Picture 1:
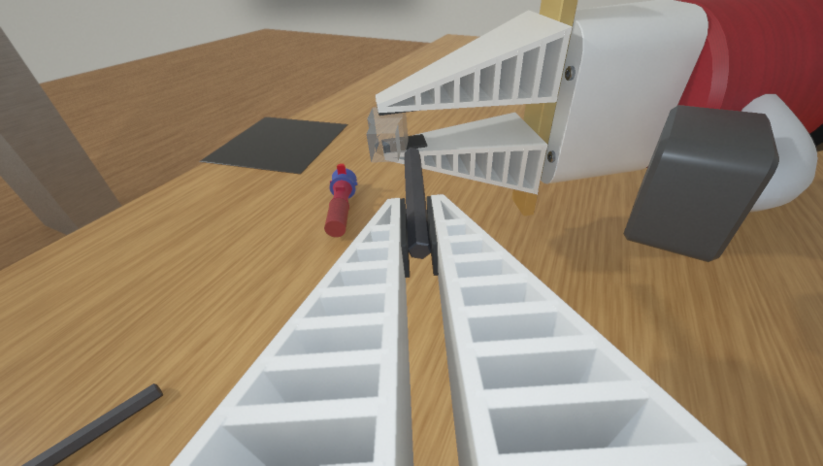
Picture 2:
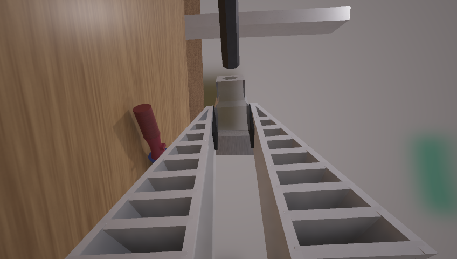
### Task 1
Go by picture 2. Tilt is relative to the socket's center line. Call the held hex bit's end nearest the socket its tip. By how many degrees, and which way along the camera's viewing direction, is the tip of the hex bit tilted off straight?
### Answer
8° away from the camera
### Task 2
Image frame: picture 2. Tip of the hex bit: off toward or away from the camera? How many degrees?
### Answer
Away, 8°
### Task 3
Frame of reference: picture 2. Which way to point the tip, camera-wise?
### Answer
Toward the camera.
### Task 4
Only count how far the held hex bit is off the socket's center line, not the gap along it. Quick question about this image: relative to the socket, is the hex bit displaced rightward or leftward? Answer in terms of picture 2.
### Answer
It's displaced rightward.
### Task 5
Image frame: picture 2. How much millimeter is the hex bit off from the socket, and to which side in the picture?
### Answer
0.7 mm to the right
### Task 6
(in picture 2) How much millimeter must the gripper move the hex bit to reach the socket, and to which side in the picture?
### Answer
0.7 mm to the left
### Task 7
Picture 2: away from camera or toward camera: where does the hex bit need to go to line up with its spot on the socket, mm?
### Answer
away from camera, 12.1 mm
